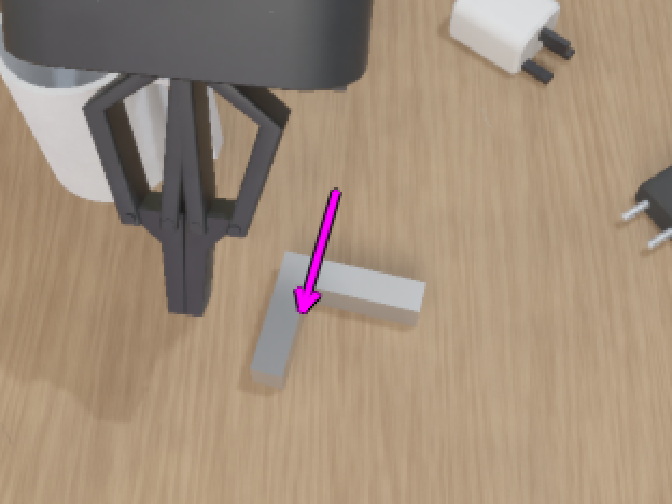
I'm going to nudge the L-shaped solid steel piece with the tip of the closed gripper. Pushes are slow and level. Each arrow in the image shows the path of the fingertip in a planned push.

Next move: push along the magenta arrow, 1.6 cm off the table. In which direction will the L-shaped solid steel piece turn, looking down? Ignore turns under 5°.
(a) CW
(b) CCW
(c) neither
b
